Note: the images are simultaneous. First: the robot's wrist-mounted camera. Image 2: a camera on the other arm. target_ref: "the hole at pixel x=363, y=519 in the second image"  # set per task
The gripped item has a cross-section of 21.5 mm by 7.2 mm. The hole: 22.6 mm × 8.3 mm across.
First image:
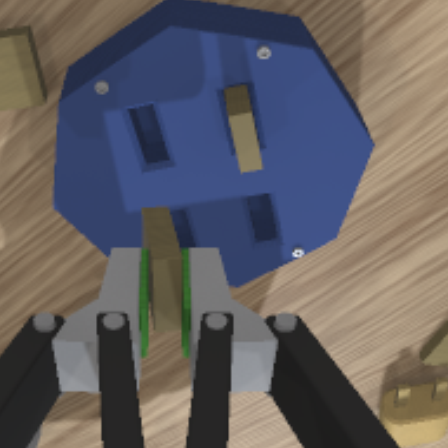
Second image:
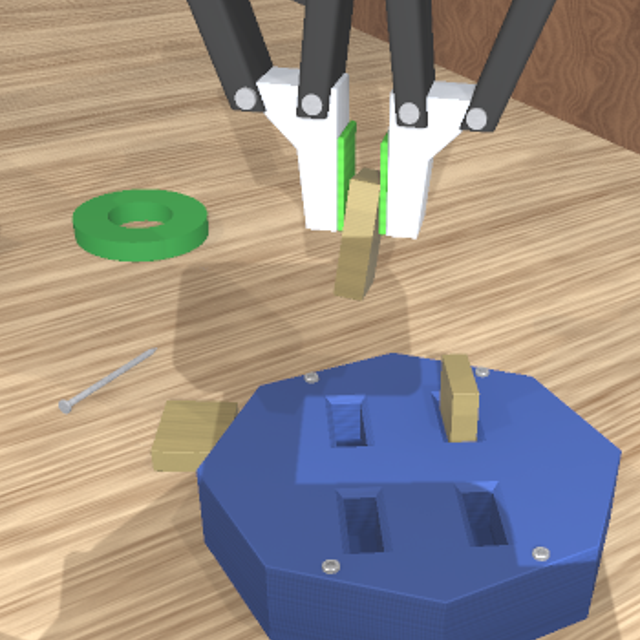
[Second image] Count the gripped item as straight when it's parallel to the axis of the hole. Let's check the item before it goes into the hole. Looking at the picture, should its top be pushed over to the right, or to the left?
Left

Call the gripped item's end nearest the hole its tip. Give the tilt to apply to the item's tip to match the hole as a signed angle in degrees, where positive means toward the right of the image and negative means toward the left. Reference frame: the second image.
+9°

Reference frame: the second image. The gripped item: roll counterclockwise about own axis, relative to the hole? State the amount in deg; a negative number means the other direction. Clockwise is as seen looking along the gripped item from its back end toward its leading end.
-14

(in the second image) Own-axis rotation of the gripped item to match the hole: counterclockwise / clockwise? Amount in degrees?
counterclockwise, 14°

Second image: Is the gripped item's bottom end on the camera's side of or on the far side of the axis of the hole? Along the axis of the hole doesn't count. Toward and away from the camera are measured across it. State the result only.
far side

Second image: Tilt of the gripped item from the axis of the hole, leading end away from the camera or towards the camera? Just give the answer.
towards

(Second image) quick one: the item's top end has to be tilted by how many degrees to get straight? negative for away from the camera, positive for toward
+12°
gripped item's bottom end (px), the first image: (155, 241)
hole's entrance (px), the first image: (180, 237)
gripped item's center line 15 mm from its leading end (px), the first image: (162, 269)
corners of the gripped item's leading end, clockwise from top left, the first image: (141, 207), (168, 205), (168, 272), (144, 274)
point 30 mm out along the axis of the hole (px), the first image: (182, 298)
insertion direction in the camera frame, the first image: [0.00, -0.65, 0.76]
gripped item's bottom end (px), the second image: (354, 288)
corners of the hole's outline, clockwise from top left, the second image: (343, 492), (375, 491), (384, 547), (350, 549)
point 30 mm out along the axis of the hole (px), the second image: (363, 417)
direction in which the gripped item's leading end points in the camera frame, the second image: [-0.20, 0.89, 0.42]
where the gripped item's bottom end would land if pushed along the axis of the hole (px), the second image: (355, 431)
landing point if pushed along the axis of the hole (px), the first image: (157, 151)

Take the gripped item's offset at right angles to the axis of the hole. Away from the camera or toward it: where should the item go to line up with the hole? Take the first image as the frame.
Away from it

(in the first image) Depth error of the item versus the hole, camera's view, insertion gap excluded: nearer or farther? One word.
nearer

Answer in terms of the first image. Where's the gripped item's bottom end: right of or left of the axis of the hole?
left

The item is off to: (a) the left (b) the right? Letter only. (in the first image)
a
